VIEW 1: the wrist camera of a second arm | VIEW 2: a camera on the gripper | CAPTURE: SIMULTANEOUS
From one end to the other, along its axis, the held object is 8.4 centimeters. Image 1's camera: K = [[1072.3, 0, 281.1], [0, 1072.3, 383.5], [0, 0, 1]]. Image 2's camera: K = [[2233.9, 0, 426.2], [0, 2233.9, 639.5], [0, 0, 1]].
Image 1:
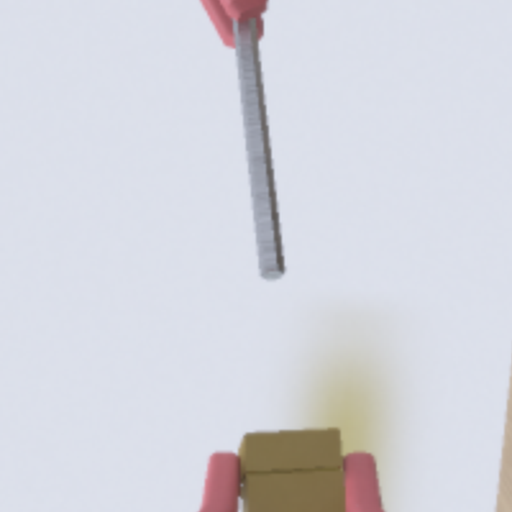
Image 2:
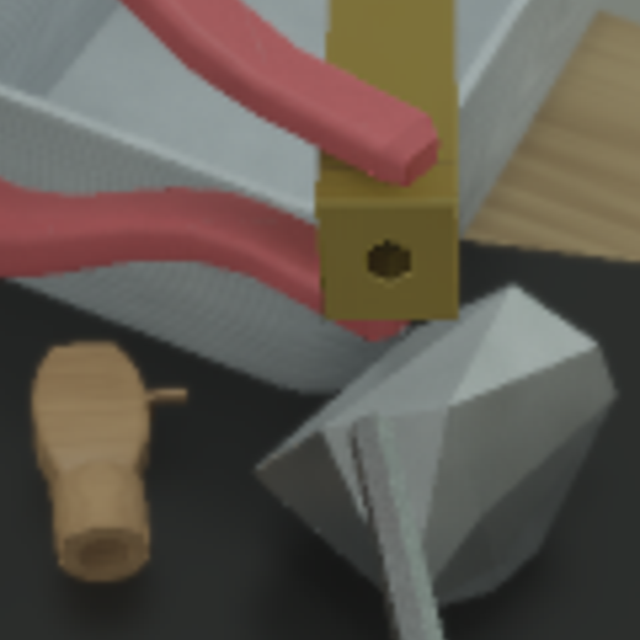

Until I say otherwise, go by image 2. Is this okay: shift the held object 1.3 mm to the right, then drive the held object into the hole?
No. Tilt the held object's back end 10° to the left, pivoting on its tip. Turn it 12° anticlockwise, as seen from its back end. Then make that move, and push it straight in.
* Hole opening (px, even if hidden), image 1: (287, 437)
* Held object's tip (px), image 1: (272, 275)
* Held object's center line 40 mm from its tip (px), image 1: (249, 72)
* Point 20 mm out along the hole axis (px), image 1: (278, 314)
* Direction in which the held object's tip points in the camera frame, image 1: [0.10, 0.92, -0.37]
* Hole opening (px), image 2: (388, 263)
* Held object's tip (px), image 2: (369, 428)
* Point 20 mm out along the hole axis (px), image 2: (384, 390)
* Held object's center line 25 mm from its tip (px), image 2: (412, 613)
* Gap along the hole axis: 26.2 mm
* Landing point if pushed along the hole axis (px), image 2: (375, 259)
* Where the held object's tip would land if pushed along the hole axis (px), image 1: (284, 436)
